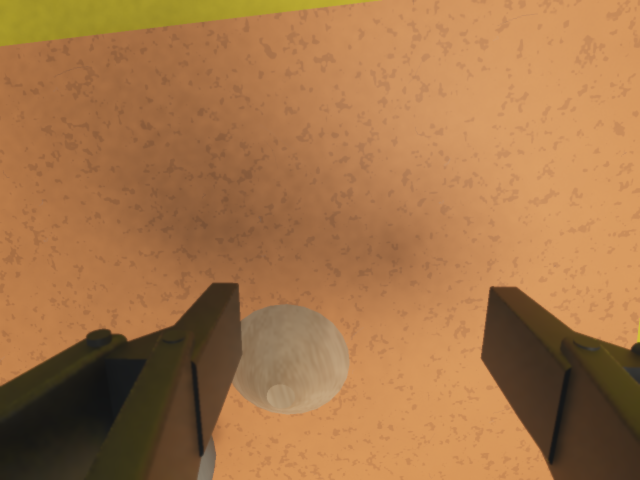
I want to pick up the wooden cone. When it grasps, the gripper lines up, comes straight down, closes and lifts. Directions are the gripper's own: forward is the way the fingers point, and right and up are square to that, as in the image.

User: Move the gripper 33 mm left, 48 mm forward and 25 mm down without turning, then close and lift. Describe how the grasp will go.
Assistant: The fingers miss it, and close on air.

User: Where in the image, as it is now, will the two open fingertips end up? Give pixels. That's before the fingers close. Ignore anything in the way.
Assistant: (188, 319) and (356, 322)

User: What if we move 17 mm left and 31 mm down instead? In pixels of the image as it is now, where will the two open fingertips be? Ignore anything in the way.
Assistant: (192, 411) and (418, 415)

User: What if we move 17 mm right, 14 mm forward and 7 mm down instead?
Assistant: (301, 319) and (519, 322)

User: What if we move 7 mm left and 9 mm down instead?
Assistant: (219, 347) and (458, 351)
